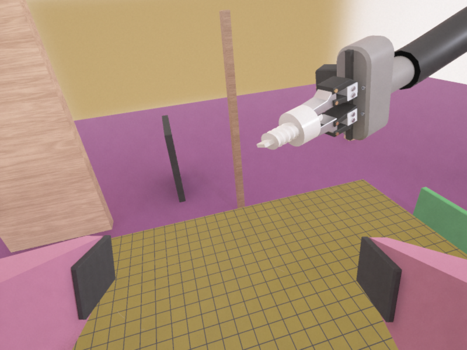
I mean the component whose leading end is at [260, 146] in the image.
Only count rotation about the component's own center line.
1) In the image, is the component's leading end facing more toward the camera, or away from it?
toward
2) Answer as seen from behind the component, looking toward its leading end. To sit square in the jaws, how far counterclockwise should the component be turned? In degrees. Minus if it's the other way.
22
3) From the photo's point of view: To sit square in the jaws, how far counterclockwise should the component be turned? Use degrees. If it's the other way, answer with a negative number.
-22
